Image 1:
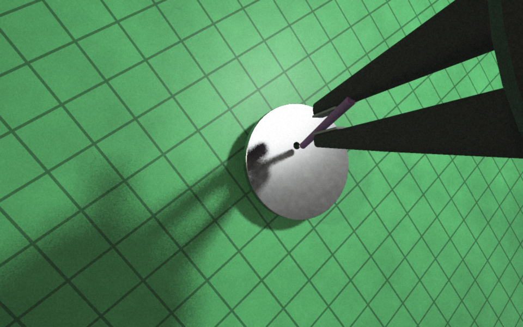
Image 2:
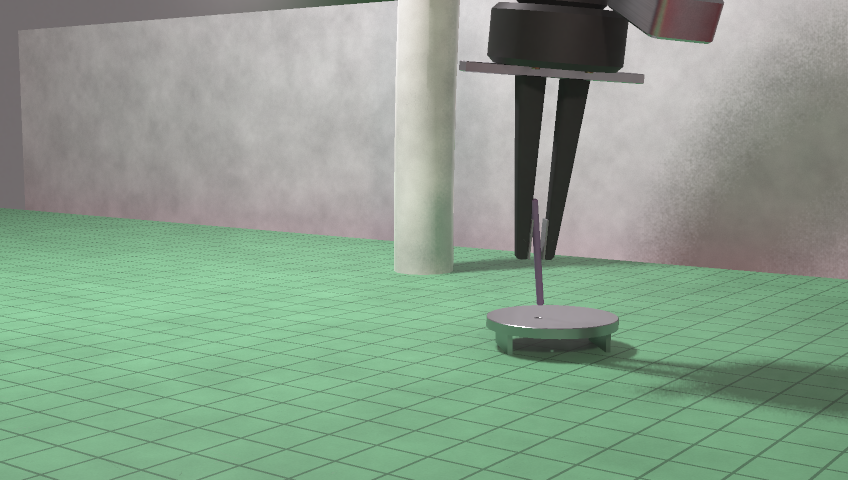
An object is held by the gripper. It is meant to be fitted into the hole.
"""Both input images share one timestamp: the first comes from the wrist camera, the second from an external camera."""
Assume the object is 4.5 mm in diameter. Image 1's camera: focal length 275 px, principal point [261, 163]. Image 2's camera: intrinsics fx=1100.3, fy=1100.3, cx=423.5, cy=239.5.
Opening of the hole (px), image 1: [296, 145]
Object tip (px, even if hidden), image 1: [302, 145]
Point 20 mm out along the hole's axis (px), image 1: [312, 141]
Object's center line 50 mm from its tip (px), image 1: [333, 117]
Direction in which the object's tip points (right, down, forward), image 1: [-0.16, 0.23, 0.96]
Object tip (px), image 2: [540, 304]
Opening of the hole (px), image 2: [538, 317]
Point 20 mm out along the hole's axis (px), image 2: [538, 285]
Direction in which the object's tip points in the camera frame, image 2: [0.09, 0.93, 0.35]
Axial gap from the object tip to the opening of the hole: 8.3 mm
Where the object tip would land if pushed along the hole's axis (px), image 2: [540, 317]
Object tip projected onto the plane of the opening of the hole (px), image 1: [296, 147]
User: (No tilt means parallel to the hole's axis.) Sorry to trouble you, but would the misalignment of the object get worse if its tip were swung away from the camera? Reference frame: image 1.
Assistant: Yes
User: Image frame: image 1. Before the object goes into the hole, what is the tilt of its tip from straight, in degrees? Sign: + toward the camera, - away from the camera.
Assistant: -9.3°
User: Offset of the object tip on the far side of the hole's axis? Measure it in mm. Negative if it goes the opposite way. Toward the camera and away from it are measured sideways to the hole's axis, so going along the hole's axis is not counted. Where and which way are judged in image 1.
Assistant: -0.5
